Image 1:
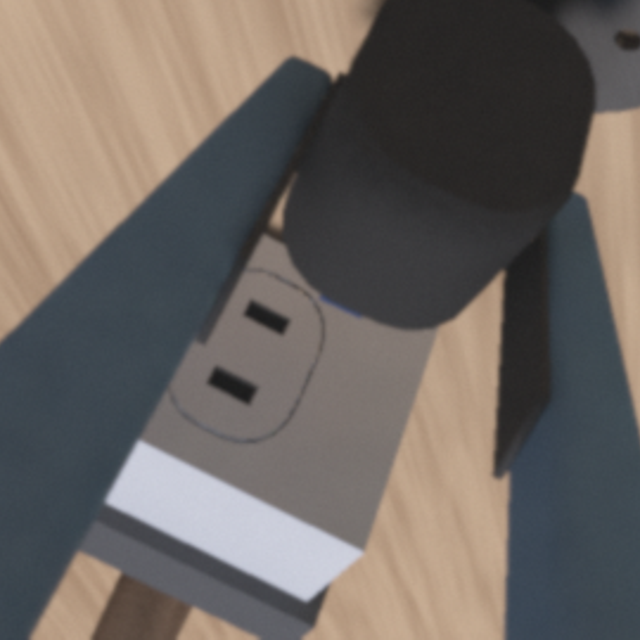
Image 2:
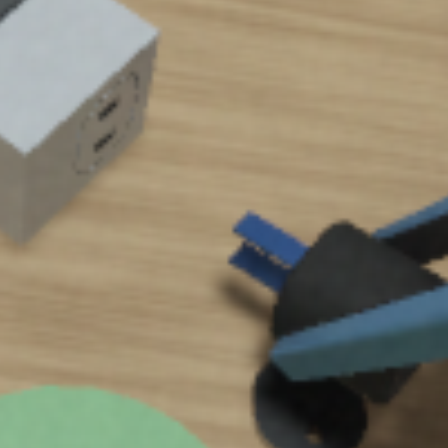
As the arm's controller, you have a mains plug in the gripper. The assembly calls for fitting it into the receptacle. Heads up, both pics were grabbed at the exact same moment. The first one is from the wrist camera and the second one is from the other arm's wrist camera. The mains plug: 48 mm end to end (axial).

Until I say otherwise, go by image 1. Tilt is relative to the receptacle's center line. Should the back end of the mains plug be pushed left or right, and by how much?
Right, 3°
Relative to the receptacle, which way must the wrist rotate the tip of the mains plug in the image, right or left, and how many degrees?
Left, 3 degrees
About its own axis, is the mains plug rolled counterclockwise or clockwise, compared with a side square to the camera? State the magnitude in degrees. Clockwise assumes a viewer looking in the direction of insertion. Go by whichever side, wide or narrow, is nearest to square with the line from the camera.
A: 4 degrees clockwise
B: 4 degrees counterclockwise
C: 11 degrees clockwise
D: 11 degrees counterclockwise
D
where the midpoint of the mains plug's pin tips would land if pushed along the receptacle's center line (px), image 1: x=271, y=385
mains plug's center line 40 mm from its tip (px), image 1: x=456, y=120
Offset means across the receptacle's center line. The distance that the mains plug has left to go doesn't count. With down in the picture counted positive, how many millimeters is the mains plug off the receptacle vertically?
5.1 mm
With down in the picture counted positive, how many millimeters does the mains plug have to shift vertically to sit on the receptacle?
-5.1 mm
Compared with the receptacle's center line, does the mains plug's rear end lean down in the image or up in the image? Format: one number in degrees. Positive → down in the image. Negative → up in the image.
5
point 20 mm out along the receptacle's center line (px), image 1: x=283, y=298
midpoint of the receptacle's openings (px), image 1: x=250, y=350
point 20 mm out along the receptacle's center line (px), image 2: x=170, y=171
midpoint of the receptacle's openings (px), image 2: x=106, y=125
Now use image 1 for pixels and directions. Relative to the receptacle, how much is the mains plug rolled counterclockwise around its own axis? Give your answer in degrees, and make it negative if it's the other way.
2
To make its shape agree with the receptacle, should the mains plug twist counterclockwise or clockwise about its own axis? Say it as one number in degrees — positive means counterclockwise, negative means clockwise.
-2
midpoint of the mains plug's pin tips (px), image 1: x=358, y=263
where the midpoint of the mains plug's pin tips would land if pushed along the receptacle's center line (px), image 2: x=92, y=131
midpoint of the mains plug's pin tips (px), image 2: x=238, y=236
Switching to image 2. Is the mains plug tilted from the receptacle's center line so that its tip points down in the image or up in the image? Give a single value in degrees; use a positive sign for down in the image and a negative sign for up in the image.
4
